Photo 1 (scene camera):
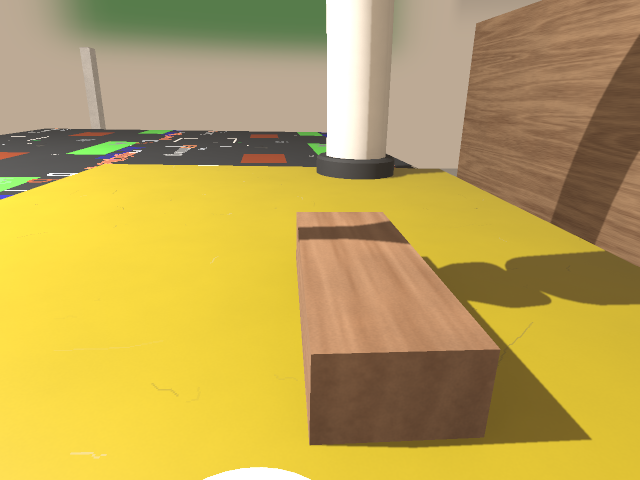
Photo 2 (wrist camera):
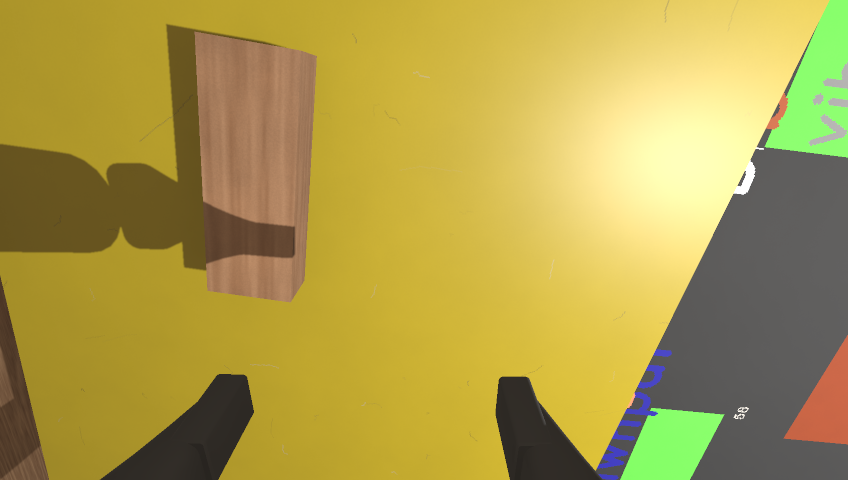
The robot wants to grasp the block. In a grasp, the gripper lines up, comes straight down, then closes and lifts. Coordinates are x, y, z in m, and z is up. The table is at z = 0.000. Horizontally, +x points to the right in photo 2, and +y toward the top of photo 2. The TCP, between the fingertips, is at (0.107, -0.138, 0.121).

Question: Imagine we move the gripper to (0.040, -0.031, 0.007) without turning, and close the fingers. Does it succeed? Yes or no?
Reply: No

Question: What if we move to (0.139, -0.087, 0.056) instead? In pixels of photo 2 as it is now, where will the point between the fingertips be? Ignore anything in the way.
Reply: (465, 173)

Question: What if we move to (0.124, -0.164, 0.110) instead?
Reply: (429, 428)

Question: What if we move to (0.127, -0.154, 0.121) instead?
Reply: (440, 434)

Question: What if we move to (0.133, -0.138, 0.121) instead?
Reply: (462, 394)

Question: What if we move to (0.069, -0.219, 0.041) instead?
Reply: (330, 400)

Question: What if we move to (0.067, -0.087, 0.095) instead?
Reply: (244, 198)

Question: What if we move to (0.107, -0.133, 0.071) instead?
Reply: (388, 291)
